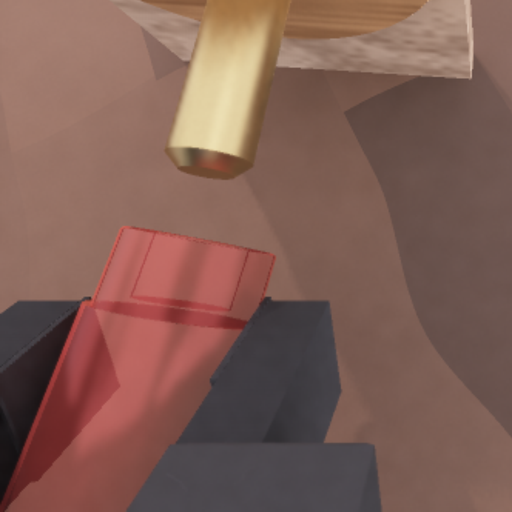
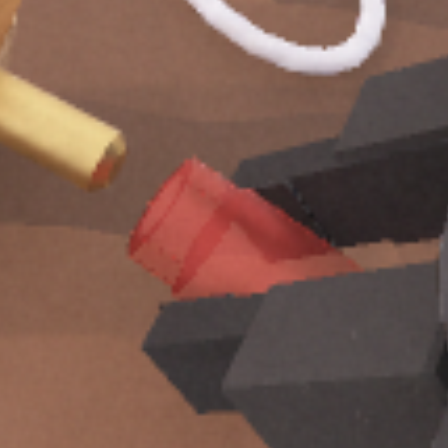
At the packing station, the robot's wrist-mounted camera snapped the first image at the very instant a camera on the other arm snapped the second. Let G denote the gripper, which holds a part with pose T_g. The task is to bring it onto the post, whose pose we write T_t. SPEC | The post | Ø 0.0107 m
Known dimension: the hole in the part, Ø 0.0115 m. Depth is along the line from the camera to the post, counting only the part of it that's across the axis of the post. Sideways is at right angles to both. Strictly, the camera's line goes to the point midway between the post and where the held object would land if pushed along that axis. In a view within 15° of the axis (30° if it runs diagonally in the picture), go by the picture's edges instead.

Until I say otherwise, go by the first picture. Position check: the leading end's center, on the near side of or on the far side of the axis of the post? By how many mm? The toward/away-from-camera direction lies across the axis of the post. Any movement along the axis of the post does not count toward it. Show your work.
The first picture: leading end at (203, 241), post at (206, 173)
The second picture: leading end at (160, 206), post at (116, 168)
Let g be the gap along the axis, d the offset away from the first picture's camera, and s the offset to the right in the first picture
s ≈ 1.6 mm
In the first picture it looks 8.9 mm out along the axis: 0.98 g + 0.19 d = 8.9
In the second picture it looks 1.9 mm across the axis (down is positive): 0.92 d - 0.38 s = 1.9
Solving: g = 8.6 mm, d = 2.7 mm
Answer: 2.7 mm to the far side

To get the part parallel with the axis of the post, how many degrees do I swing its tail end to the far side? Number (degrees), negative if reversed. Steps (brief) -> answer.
Leading end at (203, 241)
20 mm back along its center line: (147, 406)
If it were straight, that would be at (162, 408)
The difference has a component of 1.8 px to the far side
At about 1.61 px/mm, that's 1.8 / 1.61 = 1.1 mm
Its tail end leans asin(1.1 / 20) = 3° that way, so its leading end points to the near side
Answer: -3

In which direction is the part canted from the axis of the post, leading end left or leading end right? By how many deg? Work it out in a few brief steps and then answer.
Leading end at (203, 241)
20 mm back along its center line: (147, 406)
If it were straight, that would be at (162, 408)
The difference has a component of 16.0 px left
At about 9.68 px/mm, that's 16.0 / 9.68 = 1.7 mm
Its tail end leans asin(1.7 / 20) = 5° that way, so its leading end points right
Answer: 5° right
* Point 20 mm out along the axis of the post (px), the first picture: (165, 333)
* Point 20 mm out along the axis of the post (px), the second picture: (229, 232)
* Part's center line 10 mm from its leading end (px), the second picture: (213, 243)
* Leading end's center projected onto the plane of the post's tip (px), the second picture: (113, 180)
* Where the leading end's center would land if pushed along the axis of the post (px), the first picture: (219, 179)

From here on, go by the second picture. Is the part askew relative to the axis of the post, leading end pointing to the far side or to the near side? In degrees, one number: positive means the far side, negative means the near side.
3
